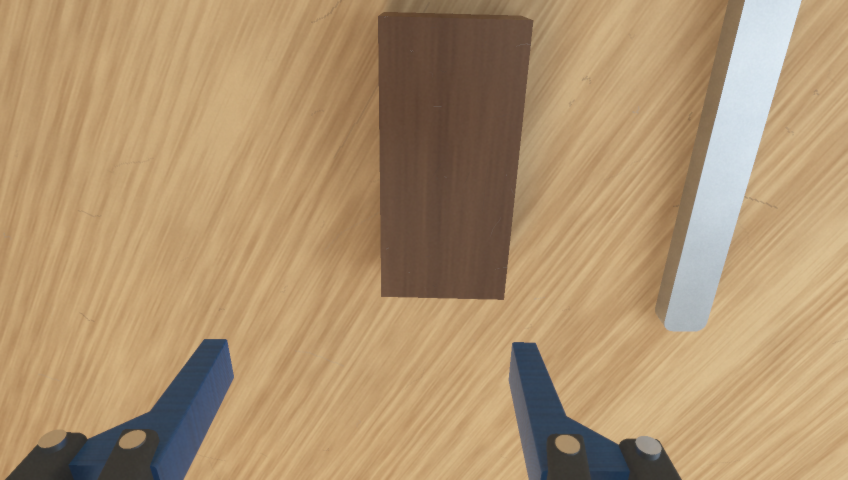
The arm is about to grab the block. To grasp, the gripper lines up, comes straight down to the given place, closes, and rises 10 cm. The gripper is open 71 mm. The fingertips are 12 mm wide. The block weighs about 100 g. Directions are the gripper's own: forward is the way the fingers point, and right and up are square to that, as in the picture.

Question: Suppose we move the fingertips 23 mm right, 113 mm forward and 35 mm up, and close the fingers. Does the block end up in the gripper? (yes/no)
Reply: yes
